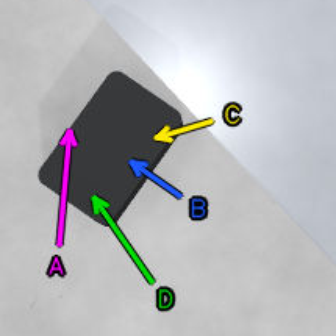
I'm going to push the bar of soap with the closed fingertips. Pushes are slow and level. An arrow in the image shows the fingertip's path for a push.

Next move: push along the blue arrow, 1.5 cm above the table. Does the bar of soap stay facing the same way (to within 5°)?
Yes.
